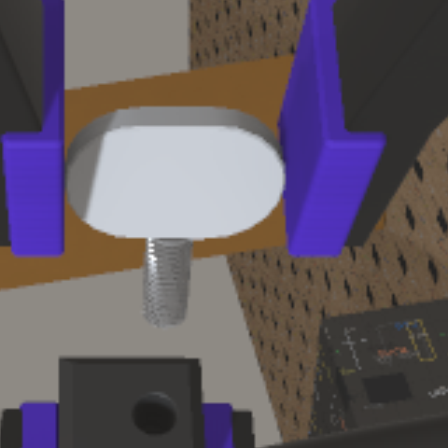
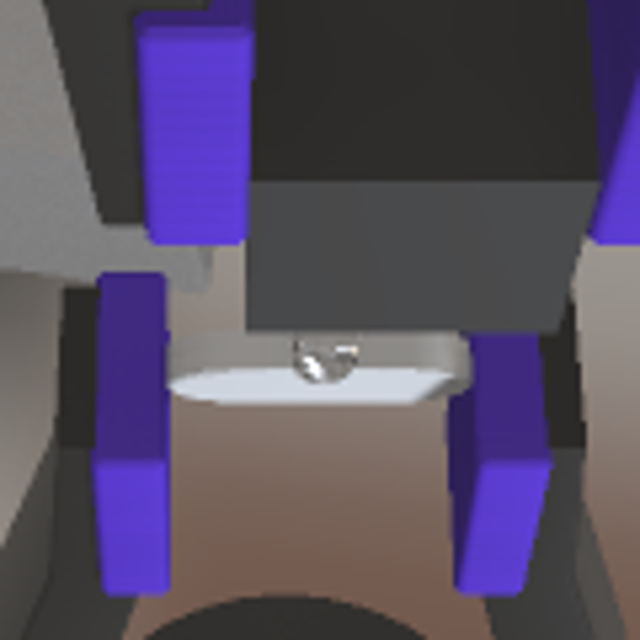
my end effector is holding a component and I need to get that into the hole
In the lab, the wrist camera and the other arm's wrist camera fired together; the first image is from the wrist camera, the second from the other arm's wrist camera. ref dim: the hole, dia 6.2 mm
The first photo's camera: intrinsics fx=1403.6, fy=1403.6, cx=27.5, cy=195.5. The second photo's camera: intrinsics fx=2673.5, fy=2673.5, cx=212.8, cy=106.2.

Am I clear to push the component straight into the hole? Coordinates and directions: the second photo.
Not yet. Swing the component's tail end 12.9° to the near side, pivoting on its tip. Move the component 0.0007 m right and 0.0040 m to the near side. Then slide it straight in.
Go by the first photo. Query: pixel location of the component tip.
(164, 312)
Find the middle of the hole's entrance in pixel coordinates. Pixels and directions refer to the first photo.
(154, 413)
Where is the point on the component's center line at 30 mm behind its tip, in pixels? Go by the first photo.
(176, 140)
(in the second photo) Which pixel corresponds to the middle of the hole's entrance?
(348, 240)
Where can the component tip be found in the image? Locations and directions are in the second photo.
(331, 316)
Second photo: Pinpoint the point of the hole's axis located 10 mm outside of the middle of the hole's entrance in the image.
(341, 299)
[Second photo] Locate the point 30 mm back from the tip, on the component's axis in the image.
(316, 377)
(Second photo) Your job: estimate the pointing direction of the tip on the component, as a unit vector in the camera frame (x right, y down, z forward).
[0.00, -0.26, -0.97]
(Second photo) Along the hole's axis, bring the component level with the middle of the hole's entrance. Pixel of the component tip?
(343, 188)
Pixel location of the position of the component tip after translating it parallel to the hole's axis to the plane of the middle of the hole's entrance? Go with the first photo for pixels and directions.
(155, 388)
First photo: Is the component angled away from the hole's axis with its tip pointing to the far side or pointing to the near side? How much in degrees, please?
Near side, 12.8°
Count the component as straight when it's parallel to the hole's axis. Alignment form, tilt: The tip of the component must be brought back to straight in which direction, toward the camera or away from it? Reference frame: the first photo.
The tip must be brought back 12.8° away from the camera.
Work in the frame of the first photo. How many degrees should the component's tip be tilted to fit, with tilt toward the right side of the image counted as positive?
-1.7°
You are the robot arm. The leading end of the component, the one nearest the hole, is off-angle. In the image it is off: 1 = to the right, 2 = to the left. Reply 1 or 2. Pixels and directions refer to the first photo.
1
